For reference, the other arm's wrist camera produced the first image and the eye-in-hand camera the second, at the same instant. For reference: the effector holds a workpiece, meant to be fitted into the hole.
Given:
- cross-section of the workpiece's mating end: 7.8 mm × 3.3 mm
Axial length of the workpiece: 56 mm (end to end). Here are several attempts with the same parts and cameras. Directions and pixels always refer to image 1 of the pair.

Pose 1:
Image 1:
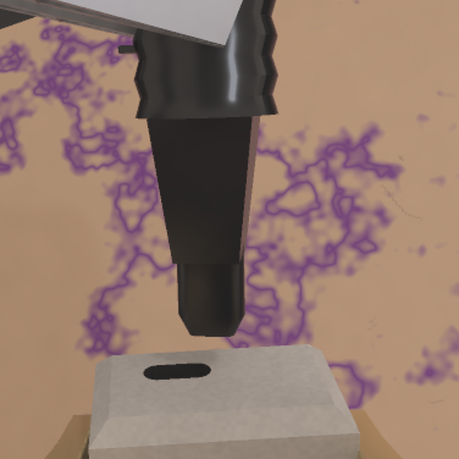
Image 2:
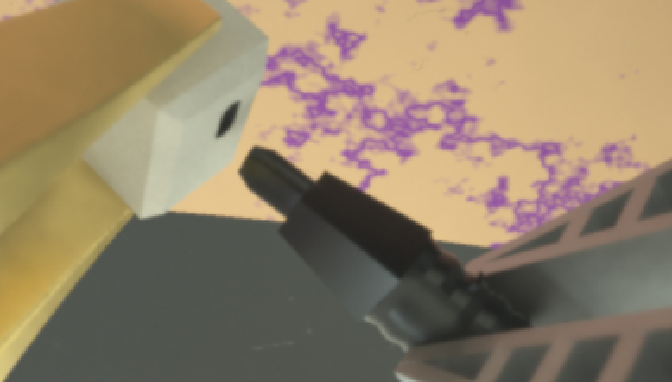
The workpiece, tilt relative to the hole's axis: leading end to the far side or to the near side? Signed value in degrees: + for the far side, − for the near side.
-9

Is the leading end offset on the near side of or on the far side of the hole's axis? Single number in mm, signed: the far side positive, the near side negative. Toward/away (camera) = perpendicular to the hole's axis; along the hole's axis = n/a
0

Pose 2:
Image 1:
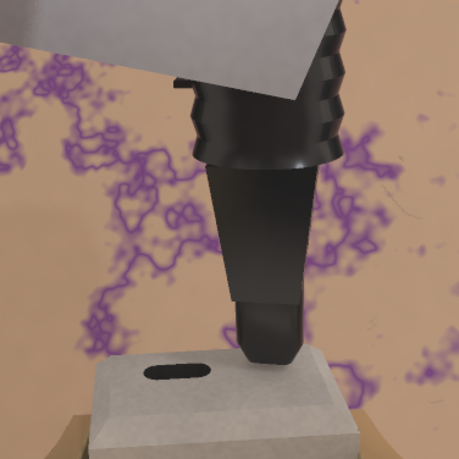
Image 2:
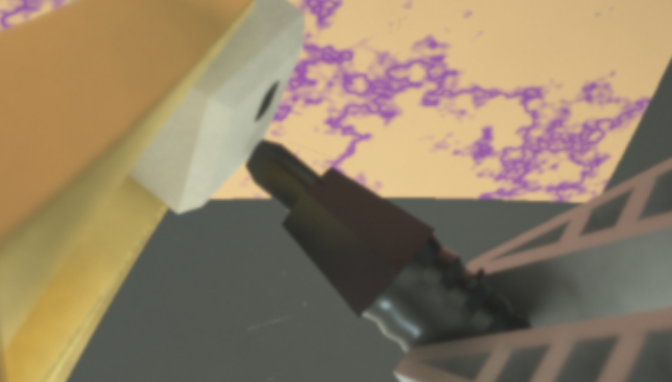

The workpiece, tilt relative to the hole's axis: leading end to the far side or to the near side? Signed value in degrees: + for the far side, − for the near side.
+2

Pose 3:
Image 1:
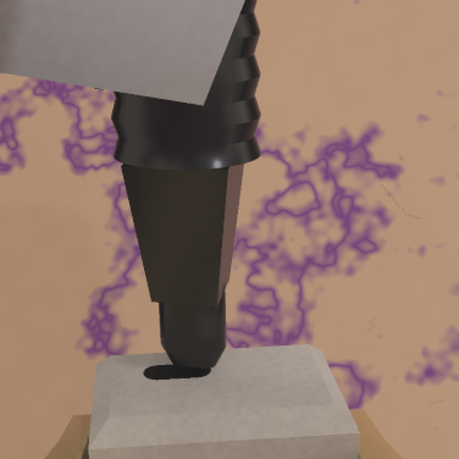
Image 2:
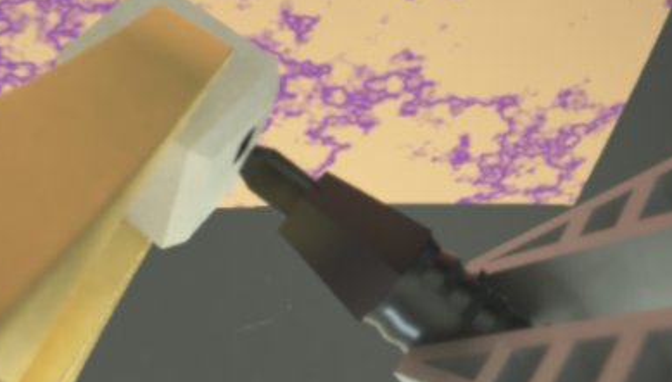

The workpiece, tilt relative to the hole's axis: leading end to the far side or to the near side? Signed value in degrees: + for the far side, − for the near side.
0

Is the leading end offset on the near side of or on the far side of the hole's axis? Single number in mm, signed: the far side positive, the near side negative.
0
